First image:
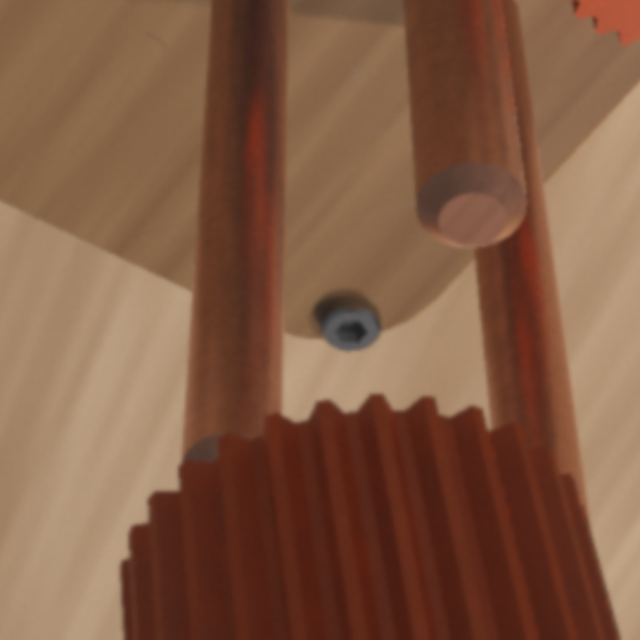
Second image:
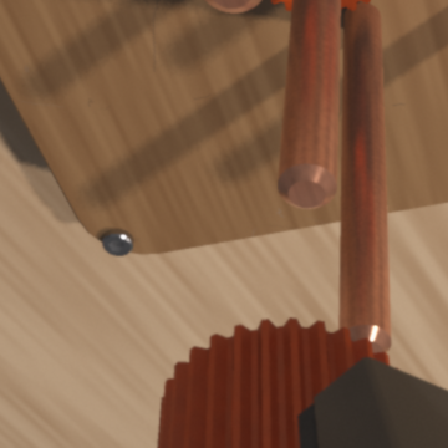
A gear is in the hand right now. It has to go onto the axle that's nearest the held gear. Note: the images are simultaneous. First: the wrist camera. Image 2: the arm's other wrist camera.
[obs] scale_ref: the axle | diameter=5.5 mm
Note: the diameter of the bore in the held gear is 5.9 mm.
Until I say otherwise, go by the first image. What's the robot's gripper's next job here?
Tilt the gear's back end 6.1° left, pivoting on its leading end. Shift the gear 6.2 mm right and 3.1 mm closer to the camera. Then guide it straight on.
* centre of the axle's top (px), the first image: (472, 219)
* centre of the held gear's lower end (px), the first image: (356, 561)
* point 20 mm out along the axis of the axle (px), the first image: (502, 535)
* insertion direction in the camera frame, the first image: [-0.04, -0.59, 0.81]
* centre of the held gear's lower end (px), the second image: (284, 407)
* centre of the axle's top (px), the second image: (306, 194)
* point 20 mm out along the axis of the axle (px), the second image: (297, 371)
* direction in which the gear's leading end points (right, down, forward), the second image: [-0.03, -0.58, 0.82]
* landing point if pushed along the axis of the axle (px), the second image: (293, 248)
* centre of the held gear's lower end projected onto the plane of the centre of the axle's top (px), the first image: (349, 275)
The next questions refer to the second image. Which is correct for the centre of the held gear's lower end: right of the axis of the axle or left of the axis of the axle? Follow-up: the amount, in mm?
left, 0.9 mm
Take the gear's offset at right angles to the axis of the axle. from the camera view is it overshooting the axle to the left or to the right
to the left
